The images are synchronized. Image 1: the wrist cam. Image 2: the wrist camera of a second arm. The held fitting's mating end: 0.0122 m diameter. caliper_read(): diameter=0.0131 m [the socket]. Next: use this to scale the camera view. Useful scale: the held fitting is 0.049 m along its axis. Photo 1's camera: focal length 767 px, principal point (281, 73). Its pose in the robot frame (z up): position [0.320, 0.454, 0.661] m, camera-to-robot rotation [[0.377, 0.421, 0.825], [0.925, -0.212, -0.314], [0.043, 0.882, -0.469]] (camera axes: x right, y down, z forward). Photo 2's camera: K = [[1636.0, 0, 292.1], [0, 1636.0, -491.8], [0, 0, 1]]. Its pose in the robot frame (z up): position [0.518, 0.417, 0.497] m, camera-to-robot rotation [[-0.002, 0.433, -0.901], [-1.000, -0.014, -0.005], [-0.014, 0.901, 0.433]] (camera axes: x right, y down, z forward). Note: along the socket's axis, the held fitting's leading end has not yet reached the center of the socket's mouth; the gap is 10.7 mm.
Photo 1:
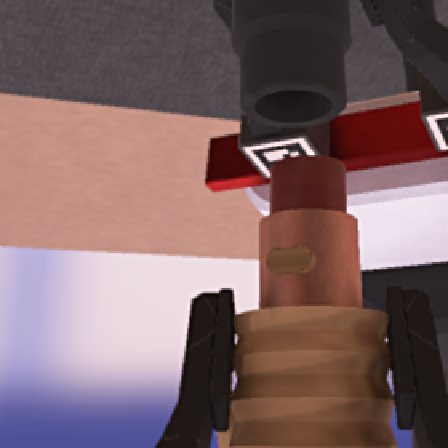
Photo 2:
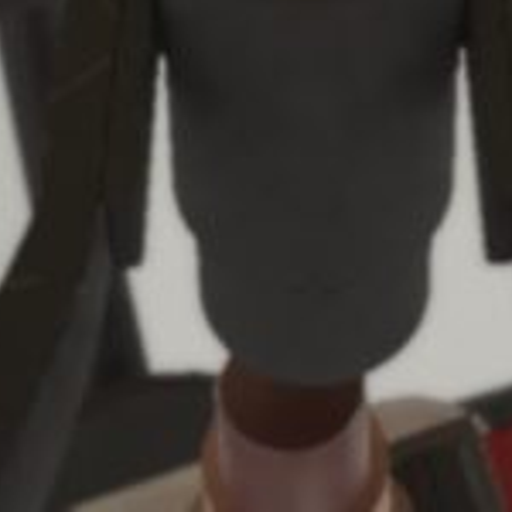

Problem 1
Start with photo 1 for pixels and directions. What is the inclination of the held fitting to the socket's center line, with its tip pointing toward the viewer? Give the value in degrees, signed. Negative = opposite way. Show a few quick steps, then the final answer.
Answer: If it were straight, the held fitting would be seen about 70° from end-on
It's seen about 71° from end-on
Its tail end leans 71 - 70 = 1° away from the viewer, so its tip points toward the viewer
=> 1

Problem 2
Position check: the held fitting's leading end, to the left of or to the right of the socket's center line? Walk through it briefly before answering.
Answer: Tip at (307, 166), socket at (293, 107)
Gap along the axis ≈ 10.7 mm
Pushed straight in, it lands at (305, 106)
Its miss has a component of 12.2 px to the right
Scale that way ≈ 5.97 px/mm
Offset = 12.2 / 5.97 = 2.0 mm
=> right
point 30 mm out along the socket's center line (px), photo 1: (298, 289)
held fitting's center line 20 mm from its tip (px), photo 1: (310, 294)
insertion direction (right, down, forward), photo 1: [-0.02, -0.89, 0.46]
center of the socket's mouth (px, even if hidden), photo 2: (314, 282)
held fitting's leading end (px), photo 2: (291, 383)
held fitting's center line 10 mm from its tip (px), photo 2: (295, 467)
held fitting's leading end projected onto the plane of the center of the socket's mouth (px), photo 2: (289, 289)
